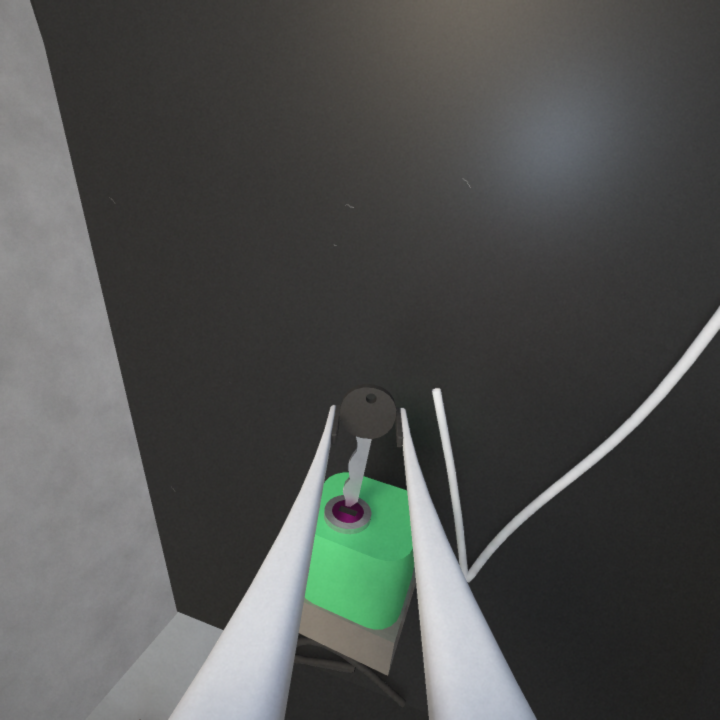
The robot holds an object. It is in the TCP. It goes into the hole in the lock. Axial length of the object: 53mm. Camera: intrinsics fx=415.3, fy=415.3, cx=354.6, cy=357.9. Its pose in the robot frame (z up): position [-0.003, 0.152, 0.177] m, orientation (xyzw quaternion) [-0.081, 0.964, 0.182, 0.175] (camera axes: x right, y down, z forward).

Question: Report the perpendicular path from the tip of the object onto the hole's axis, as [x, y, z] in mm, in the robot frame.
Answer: [-1.0, 0.0, 2.2]
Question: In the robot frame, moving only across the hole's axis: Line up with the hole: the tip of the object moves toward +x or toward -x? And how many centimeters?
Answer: -x, 0.10 cm
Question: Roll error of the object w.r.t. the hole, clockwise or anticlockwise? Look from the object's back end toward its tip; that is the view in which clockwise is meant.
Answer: anticlockwise
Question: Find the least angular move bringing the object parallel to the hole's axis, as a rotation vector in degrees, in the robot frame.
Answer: [-6, 0, 3]
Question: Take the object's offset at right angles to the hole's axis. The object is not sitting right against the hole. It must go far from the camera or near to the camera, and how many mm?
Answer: Near to the camera, by 2.5 mm.
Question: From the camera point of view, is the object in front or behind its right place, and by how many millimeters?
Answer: Behind, 2.5 mm
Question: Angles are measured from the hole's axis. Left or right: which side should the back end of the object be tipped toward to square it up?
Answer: Left
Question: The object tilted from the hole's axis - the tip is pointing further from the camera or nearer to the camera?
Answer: nearer
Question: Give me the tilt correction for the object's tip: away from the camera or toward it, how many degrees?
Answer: Away from the camera, 4.4°
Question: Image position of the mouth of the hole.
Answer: [347, 511]
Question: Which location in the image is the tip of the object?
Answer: [348, 504]
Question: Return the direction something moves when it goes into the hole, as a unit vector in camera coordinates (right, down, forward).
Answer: [-0.09, 0.92, 0.38]
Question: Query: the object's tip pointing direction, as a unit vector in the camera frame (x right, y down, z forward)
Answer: [-0.18, 0.93, 0.31]
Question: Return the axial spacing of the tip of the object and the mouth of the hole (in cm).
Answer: 0.13 cm
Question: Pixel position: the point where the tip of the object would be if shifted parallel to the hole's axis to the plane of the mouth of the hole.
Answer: [347, 506]
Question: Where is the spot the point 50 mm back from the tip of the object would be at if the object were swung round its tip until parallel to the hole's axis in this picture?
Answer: [360, 395]
